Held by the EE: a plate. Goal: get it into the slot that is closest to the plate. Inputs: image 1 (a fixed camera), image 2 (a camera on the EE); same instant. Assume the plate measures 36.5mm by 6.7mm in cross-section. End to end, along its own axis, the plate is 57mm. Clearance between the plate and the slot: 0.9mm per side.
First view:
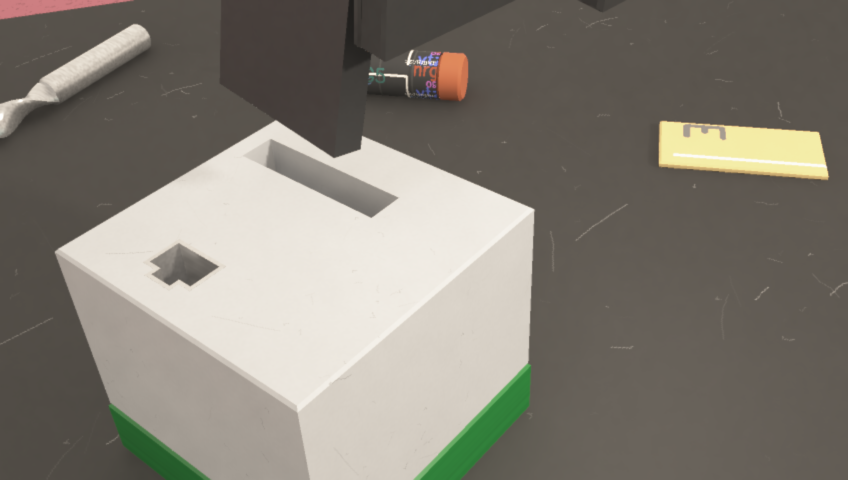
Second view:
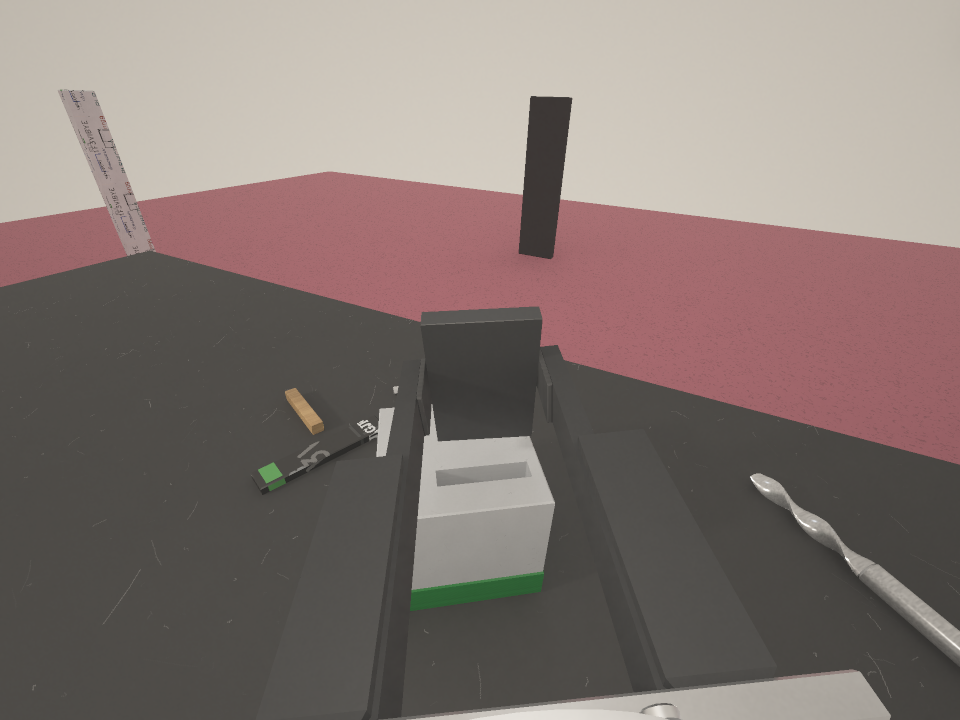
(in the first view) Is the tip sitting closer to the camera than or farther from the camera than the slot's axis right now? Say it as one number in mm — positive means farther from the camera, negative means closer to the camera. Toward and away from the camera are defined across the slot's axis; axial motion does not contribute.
-3
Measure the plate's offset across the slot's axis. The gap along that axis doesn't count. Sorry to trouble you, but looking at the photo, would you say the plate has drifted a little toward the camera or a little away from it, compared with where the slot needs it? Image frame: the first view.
toward
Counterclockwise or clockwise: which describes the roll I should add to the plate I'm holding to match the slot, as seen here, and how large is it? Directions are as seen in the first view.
Counterclockwise, 6°.
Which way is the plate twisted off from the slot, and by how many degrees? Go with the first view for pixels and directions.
Clockwise, 6°
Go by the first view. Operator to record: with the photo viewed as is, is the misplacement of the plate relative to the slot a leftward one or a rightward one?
Leftward
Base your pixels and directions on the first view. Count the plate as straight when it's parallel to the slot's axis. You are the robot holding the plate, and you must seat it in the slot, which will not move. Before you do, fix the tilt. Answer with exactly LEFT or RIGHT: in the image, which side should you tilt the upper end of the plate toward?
LEFT
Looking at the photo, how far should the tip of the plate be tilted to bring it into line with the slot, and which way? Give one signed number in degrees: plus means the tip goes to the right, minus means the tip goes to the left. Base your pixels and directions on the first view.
11°
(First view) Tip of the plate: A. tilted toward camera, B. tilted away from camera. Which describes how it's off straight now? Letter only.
A
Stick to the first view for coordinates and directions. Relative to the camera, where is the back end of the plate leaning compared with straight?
Away from the camera
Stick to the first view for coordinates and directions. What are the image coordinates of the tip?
(287, 115)
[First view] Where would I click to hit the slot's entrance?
(317, 175)
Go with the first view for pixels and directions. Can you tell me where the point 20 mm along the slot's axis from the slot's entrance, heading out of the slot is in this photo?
(306, 93)
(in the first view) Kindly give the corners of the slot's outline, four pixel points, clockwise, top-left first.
(242, 155), (270, 138), (399, 197), (371, 218)
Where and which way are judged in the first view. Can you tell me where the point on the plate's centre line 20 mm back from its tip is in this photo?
(293, 19)
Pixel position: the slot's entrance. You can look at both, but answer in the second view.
(483, 473)
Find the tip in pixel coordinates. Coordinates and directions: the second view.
(484, 432)
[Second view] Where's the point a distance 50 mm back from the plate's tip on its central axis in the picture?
(481, 332)
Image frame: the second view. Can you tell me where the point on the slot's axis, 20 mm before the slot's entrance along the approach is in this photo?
(485, 436)
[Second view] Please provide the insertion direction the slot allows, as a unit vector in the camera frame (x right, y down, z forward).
[-0.03, 0.85, 0.53]
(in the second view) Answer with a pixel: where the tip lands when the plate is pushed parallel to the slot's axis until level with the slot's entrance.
(482, 463)
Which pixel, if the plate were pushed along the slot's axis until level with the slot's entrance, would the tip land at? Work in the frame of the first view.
(298, 186)
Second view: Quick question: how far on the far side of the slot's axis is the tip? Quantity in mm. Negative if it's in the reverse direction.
5
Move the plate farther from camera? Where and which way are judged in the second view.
No
